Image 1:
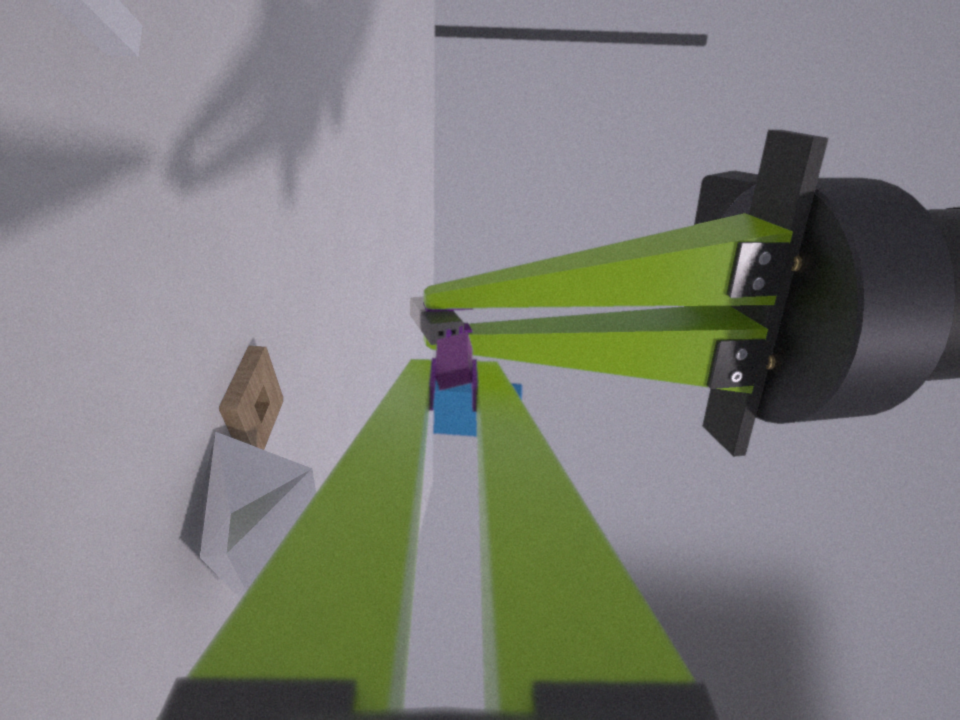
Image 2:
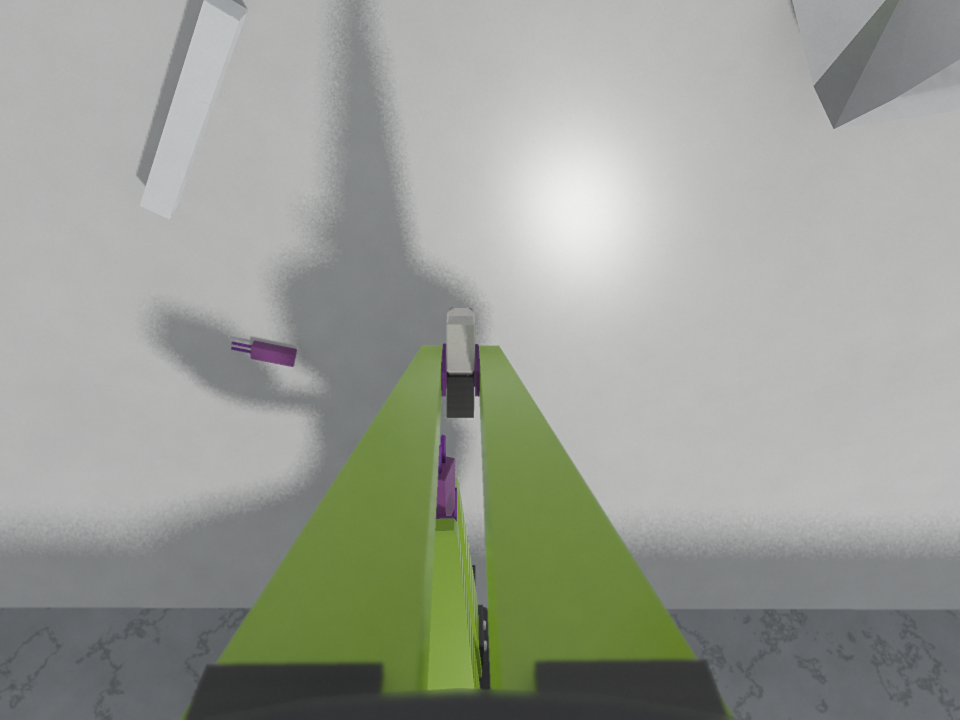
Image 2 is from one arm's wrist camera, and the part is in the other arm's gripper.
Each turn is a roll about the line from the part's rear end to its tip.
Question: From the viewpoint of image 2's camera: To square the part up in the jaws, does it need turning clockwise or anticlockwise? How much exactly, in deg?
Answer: anticlockwise, 17 degrees

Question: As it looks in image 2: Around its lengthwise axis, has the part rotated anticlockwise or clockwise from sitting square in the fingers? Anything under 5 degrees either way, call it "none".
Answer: clockwise

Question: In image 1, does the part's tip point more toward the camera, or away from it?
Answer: away
